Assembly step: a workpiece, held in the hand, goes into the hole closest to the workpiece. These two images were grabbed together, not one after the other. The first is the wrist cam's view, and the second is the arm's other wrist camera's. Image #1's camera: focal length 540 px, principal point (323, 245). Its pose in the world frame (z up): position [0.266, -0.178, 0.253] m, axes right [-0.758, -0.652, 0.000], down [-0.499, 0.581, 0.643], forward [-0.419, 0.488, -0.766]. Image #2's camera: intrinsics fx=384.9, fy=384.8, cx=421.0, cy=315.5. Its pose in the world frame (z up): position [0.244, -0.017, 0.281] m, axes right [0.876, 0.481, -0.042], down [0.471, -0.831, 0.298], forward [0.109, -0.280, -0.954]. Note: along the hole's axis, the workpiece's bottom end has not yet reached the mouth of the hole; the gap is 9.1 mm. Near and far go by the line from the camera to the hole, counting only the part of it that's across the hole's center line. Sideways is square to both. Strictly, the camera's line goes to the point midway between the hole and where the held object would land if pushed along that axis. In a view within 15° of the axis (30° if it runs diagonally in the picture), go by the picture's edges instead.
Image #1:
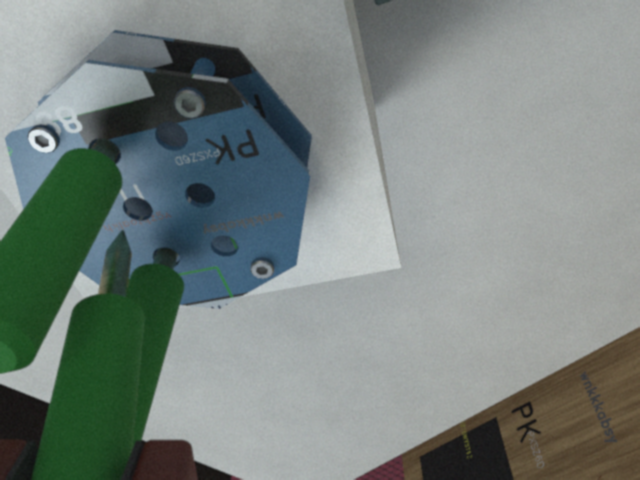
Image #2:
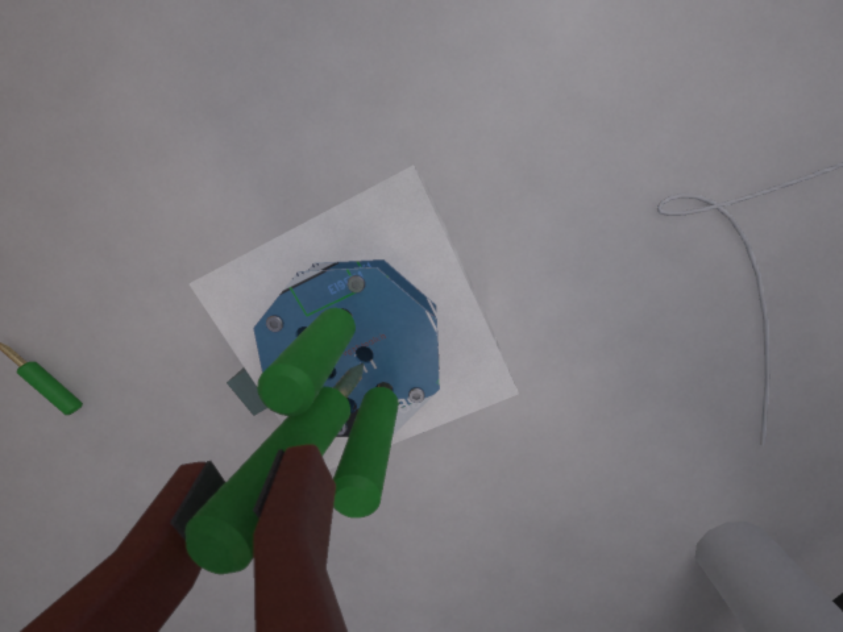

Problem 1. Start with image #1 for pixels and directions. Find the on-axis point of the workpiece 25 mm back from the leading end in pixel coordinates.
(110, 303)

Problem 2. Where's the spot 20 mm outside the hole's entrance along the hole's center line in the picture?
(114, 260)

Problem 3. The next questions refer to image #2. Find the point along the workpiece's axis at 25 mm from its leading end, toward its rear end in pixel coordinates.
(334, 399)

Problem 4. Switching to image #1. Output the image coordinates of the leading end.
(122, 231)

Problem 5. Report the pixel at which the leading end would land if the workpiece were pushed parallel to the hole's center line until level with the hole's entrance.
(132, 209)

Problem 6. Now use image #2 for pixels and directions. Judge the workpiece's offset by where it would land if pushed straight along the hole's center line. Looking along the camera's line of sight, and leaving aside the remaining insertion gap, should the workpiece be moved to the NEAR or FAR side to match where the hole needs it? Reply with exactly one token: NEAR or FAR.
FAR

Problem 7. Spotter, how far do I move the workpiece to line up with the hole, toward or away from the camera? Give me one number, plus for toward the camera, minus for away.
-1 mm

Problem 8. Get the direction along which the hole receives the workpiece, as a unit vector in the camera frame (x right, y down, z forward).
[0.04, -0.30, 0.95]

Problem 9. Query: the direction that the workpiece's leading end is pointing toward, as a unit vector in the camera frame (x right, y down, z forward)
[0.22, -0.33, 0.92]

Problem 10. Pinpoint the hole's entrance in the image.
(364, 355)

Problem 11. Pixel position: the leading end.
(363, 364)

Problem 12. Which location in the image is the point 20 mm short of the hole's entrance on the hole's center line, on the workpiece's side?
(353, 377)

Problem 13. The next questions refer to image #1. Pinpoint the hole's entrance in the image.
(137, 209)

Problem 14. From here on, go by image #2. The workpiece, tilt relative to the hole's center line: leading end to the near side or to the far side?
near side

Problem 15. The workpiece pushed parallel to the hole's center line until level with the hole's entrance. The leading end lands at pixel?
(367, 354)

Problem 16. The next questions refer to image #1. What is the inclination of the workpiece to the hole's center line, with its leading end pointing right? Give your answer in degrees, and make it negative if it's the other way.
-9

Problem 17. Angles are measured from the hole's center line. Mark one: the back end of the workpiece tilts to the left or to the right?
right
